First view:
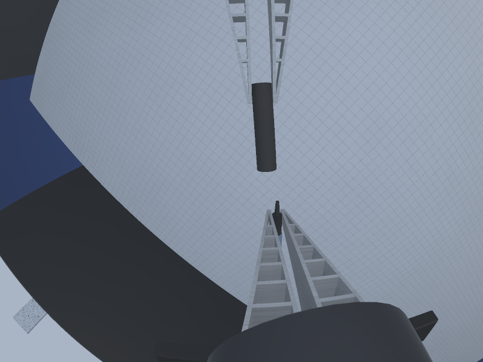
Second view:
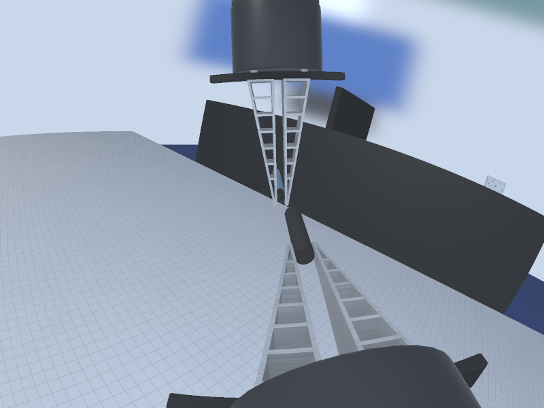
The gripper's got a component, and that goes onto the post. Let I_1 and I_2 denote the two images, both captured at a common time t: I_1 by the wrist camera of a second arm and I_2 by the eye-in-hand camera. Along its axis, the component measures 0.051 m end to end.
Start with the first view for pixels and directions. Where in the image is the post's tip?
x=277, y=201

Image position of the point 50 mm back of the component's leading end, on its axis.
x=261, y=85

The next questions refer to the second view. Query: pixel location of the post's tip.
x=281, y=201

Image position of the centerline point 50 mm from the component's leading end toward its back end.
x=304, y=255

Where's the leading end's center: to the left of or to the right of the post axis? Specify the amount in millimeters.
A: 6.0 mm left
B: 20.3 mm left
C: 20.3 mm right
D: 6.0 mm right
D

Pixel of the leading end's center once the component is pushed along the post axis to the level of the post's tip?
x=290, y=203

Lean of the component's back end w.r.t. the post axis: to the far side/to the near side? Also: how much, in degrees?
far side, 8°

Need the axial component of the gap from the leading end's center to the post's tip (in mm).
20.8 mm

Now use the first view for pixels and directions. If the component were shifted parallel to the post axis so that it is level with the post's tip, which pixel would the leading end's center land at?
x=266, y=200

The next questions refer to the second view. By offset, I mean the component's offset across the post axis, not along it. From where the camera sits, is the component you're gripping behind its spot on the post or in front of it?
Behind

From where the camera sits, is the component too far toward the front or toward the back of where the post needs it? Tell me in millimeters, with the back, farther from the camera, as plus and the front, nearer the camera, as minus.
+3.5 mm

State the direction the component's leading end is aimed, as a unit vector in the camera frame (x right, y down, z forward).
[-0.07, -0.46, 0.89]

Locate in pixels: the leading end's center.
x=292, y=213

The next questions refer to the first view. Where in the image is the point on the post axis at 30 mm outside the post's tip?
x=278, y=156

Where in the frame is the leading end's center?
x=266, y=169

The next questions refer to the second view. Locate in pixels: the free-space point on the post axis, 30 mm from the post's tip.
x=284, y=215
